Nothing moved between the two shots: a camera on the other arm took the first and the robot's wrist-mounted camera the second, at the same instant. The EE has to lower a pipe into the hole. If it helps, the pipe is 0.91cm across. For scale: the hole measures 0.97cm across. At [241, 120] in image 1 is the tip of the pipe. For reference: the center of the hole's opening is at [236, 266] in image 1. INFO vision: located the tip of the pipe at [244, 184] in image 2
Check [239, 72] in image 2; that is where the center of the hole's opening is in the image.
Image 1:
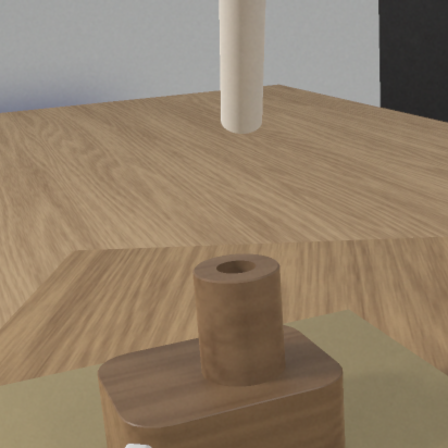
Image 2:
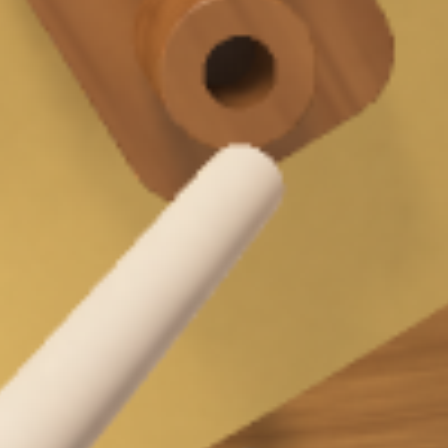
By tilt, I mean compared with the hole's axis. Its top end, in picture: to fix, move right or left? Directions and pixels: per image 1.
left
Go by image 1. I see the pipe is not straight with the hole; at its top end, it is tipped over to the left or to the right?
It is tipped to the right.
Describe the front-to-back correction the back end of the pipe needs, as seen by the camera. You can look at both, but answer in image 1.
Leaning away from the camera
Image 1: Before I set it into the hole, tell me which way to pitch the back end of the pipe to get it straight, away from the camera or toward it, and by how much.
Away from the camera by 30°
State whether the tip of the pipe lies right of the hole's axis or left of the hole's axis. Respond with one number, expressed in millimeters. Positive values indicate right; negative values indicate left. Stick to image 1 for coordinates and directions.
+4
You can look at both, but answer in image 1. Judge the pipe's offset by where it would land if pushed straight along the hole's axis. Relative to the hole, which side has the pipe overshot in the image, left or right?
Right
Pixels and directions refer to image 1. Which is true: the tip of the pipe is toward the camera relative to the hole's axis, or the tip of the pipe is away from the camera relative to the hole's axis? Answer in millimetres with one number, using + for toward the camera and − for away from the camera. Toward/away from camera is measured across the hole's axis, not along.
+7
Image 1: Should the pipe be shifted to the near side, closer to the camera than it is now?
No
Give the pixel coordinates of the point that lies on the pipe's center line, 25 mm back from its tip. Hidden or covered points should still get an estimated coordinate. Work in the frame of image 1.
[242, 20]
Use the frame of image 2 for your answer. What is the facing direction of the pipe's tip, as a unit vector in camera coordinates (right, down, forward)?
[0.52, -0.38, 0.77]
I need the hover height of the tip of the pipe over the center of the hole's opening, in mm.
36 mm
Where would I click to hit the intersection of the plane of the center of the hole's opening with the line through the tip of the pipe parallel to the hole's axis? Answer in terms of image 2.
[192, 110]
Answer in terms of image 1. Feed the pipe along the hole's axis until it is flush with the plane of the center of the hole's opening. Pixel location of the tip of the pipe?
[252, 275]
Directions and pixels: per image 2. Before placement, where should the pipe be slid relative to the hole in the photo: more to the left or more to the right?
It should be slid more to the right.
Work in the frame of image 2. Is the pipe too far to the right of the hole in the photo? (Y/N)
N
